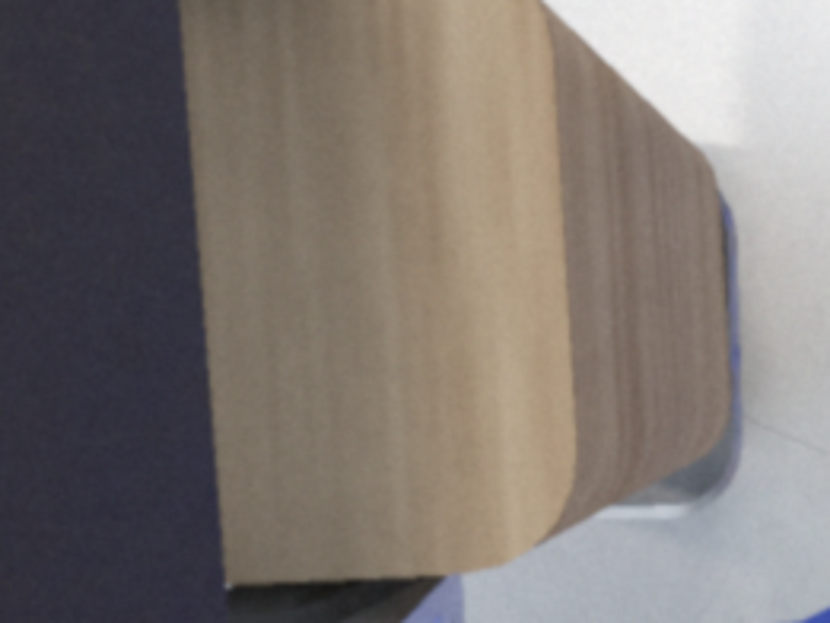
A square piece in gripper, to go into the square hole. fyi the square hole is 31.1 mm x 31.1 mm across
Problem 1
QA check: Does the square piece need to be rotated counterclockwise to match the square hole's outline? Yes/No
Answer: No
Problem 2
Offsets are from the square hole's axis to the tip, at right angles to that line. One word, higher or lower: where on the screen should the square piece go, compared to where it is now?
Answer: lower
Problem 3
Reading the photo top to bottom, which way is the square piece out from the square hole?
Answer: Toward the top
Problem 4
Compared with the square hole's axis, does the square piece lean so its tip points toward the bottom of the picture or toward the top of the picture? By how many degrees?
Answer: 3 degrees down
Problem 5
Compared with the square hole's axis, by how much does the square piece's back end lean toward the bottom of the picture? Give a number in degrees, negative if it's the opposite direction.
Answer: -3
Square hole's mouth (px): (565, 342)
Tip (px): (558, 305)
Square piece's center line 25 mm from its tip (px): (507, 300)
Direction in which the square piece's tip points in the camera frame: [0.16, -0.02, 0.99]
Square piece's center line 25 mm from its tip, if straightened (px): (484, 314)
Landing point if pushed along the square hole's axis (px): (577, 303)
